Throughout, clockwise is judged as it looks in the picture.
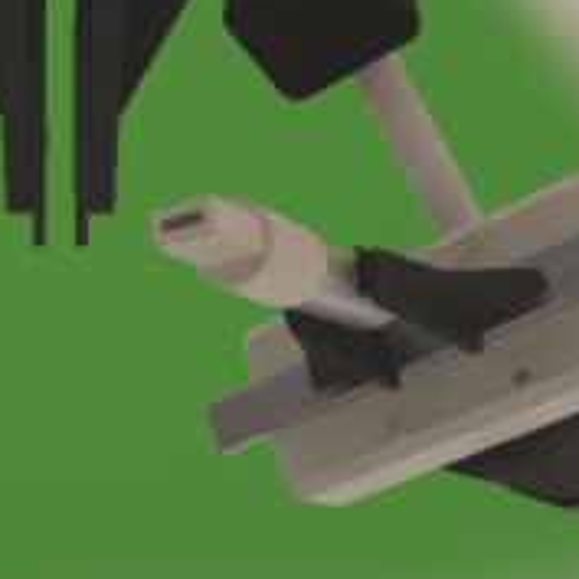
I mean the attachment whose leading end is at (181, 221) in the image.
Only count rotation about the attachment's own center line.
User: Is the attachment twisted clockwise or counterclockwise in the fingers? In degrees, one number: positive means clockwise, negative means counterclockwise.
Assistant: 12.9
